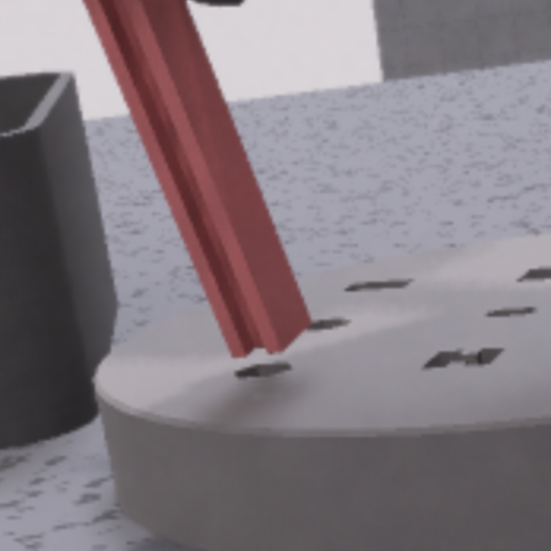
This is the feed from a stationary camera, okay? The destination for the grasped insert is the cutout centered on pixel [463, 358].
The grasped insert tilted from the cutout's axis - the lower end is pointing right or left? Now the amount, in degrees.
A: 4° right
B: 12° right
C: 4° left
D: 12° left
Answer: B
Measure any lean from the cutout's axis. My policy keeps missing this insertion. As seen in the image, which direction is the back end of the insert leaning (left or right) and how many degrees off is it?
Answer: Left, 12 degrees
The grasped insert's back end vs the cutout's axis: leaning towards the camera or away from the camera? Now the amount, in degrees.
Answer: 8° towards
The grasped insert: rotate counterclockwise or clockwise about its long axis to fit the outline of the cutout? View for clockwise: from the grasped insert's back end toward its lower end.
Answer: Counterclockwise
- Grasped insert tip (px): [273, 341]
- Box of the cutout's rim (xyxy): [421, 348, 505, 368]
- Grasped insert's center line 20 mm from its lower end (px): [212, 193]
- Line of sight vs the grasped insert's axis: 72°
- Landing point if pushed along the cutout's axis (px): [279, 378]
